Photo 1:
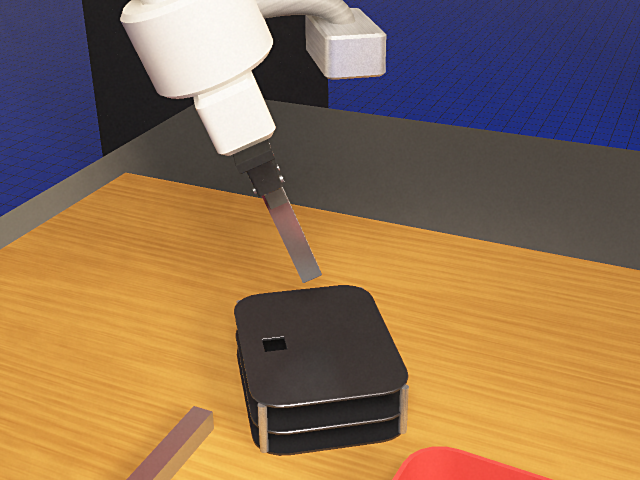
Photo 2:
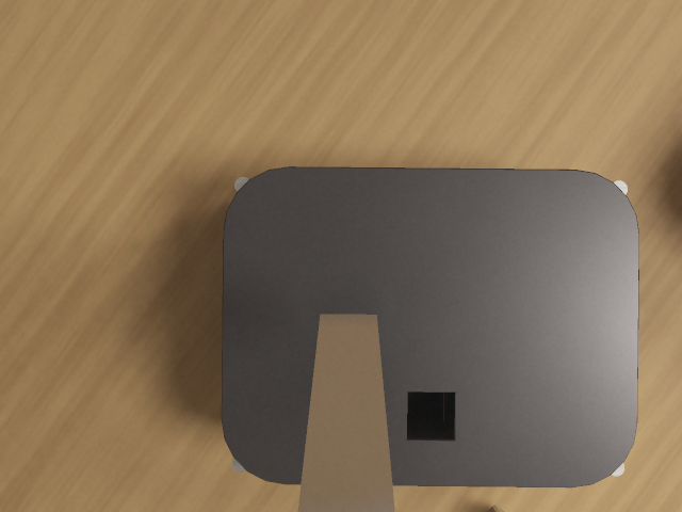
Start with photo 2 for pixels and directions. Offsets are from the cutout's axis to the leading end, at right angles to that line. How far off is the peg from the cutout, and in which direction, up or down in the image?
27.9 mm up

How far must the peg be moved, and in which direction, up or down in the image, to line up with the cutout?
27.9 mm down

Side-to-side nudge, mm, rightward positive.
24.2 mm

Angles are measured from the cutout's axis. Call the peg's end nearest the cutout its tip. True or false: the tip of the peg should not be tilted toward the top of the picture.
True
